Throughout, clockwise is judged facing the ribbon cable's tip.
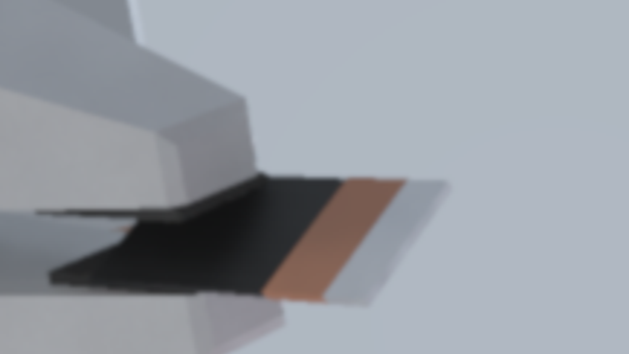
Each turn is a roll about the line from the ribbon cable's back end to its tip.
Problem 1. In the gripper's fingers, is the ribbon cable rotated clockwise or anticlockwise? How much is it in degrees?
Anticlockwise, 25 deg
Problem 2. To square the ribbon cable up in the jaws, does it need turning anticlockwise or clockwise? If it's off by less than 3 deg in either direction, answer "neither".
Clockwise
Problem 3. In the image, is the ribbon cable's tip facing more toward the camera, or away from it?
Toward
